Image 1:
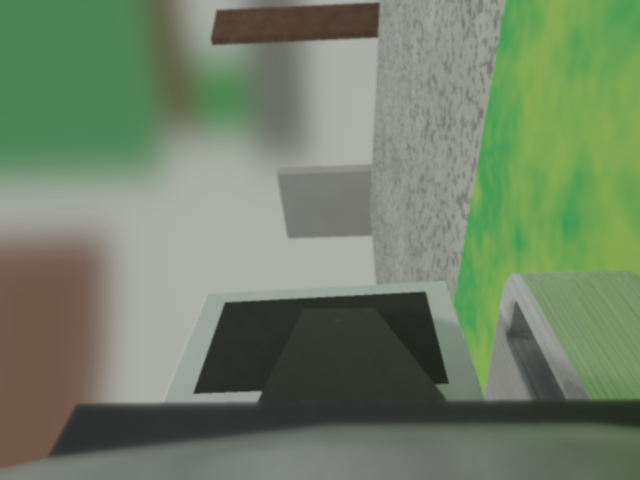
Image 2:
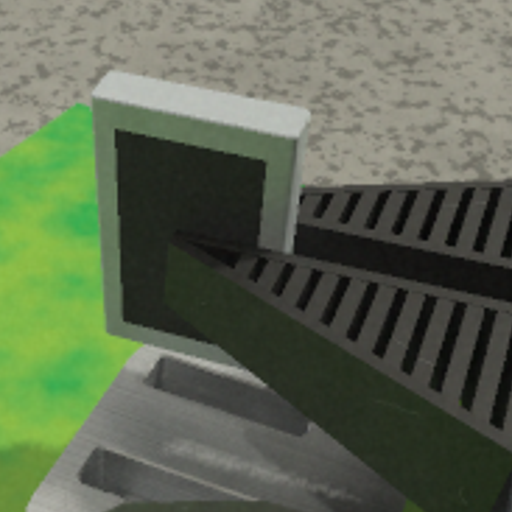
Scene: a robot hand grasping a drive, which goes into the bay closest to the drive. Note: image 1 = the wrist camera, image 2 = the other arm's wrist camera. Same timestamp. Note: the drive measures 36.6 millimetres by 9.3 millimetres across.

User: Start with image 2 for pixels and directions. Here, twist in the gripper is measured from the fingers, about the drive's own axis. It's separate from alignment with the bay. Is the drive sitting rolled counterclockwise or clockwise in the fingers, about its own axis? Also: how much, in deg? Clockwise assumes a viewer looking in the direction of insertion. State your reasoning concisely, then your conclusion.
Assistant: Across its leading end, its midline runs from (111, 320) to (273, 362)
Square in the fingers, that would run from (112, 319) to (273, 363)
So it's rolled about 1° counterclockwise
Answer: Counterclockwise, 1°
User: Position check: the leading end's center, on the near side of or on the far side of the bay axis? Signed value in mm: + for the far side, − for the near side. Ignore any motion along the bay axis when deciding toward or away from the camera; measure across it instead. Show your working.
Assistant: Image 2: leading end at (191, 340), bay at (229, 393)
Image 1: leading end at (462, 350), bay at (541, 386)
Let g be the gap along the axis, d the offset away from image 2's camera, and s the offset to the right in image 2
s ≈ -9.5 mm
In image 2 it looks 10.1 mm out along the axis: 0.73 g + 0.69 d + 0.02 s = 10.1
In image 1 it looks 13.2 mm out along the axis: 0.94 g - 0.17 d - 0.3 s = 13.2
Solving: g = 11.5 mm, d = 2.7 mm
Answer: 2.7
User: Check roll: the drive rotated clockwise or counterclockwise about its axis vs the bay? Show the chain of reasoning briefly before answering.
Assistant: Across its leading end, its midline runs from (111, 320) to (273, 362)
Matched to the bay, that would run from (113, 317) to (272, 365)
So it's rolled about 3° counterclockwise
Answer: Counterclockwise
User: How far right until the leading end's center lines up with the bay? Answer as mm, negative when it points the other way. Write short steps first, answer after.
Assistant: Leading end at (191, 340), bay at (229, 393)
Gap along the axis ≈ 11.6 mm
Pushed straight in, it lands at (187, 380)
Its miss has a component of 43.0 px left
Scale that way ≈ 4.53 px/mm
Offset = 43.0 / 4.53 = 9.5 mm
Answer: 9.5
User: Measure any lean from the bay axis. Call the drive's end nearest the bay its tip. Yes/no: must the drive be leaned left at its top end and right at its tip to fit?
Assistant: no
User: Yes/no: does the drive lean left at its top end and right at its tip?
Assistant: yes
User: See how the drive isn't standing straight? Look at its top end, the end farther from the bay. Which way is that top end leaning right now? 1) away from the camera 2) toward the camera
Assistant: 2
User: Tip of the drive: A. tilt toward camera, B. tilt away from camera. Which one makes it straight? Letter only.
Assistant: A
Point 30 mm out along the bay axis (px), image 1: (369, 390)
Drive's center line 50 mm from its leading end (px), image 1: (207, 361)
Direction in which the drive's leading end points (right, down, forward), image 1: [1.00, -0.06, -0.08]
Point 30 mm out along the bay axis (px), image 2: (244, 281)
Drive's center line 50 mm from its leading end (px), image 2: (198, 121)
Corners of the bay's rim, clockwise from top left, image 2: (161, 353), (318, 405), (303, 436), (141, 382)
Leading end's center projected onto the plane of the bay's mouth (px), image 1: (523, 348)
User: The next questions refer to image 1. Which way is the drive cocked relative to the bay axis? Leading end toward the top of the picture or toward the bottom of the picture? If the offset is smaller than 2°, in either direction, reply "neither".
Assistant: neither
